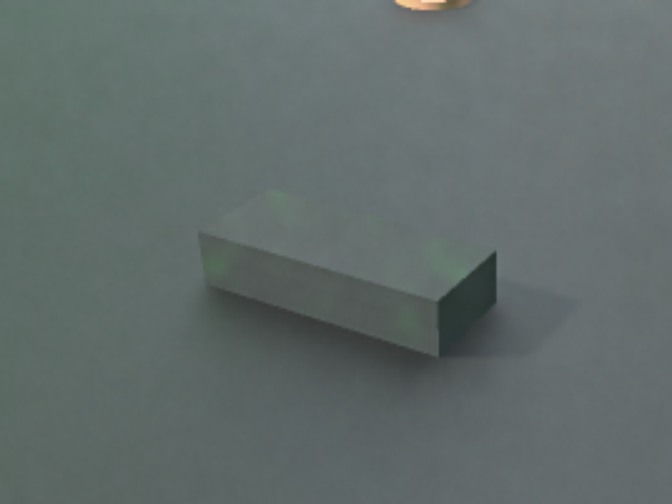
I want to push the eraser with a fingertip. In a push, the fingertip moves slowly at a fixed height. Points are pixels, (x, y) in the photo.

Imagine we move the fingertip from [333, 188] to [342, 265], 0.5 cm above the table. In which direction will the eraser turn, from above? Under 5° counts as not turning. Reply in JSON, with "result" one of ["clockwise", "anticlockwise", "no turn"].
{"result": "anticlockwise"}
